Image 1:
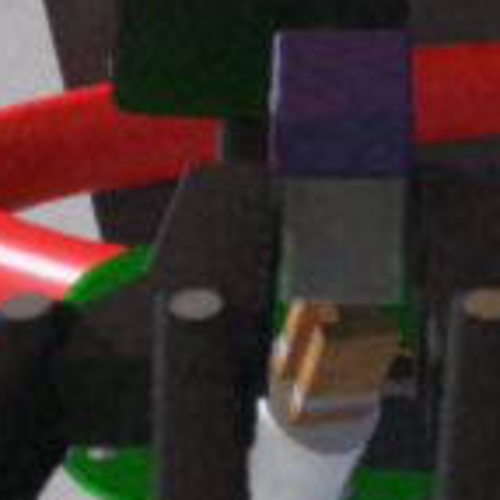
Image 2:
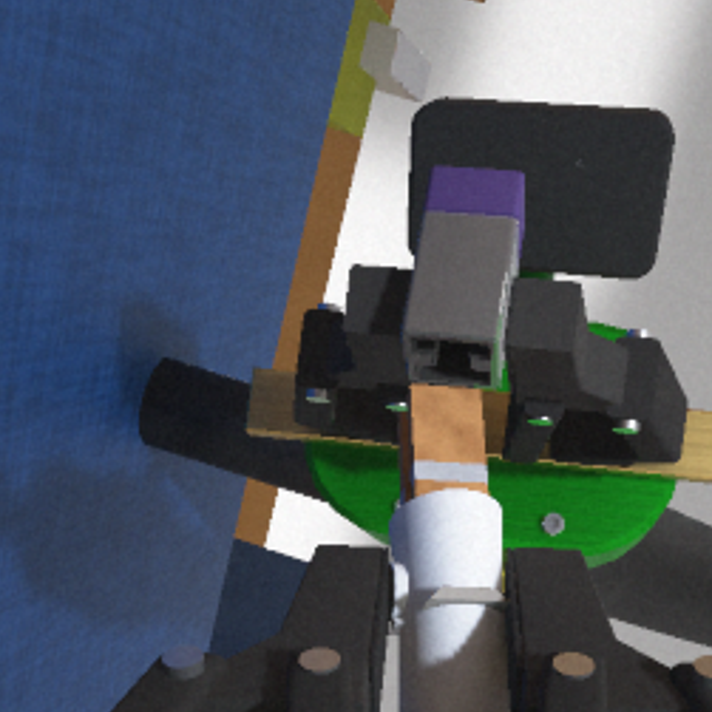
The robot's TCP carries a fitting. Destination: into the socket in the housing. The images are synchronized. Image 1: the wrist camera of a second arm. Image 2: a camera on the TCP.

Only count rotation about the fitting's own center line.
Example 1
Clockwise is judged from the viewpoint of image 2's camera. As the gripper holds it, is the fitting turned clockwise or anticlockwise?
clockwise
